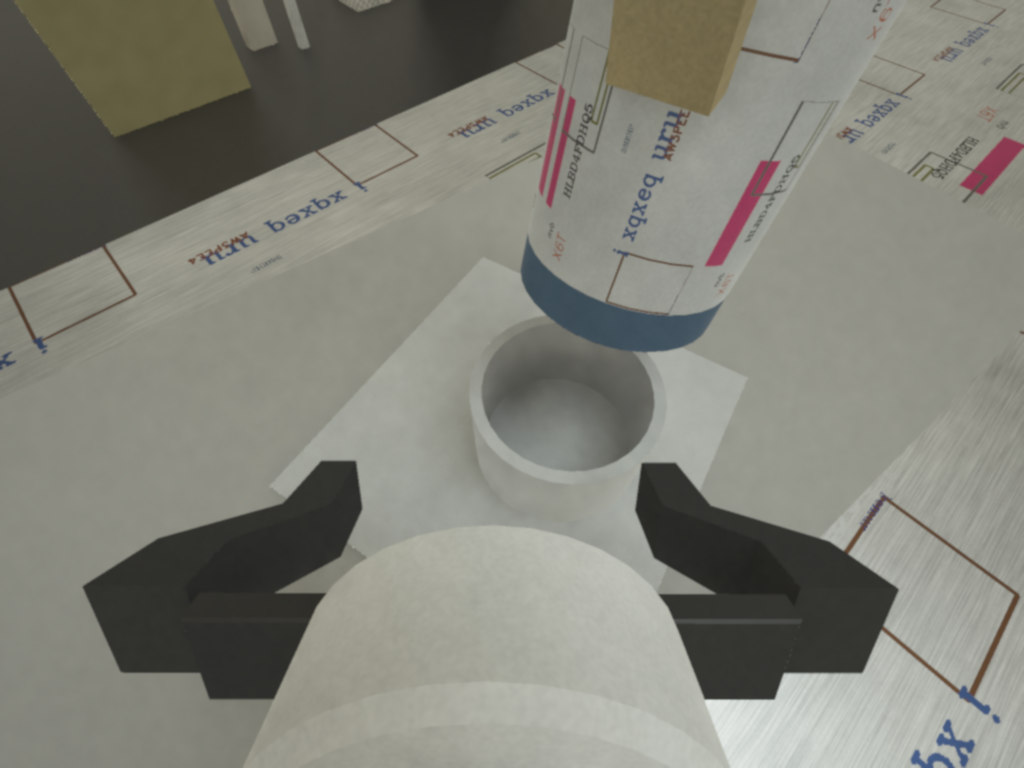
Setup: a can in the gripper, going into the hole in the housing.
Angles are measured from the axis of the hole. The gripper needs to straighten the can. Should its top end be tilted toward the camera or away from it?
toward

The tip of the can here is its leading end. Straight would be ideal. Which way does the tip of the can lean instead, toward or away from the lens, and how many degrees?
Toward the lens, 13°

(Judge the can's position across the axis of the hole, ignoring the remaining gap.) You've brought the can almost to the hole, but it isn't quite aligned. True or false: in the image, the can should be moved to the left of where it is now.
True

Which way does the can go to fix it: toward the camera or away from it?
Toward the camera, 16.3 mm.

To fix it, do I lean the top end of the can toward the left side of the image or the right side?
Left side
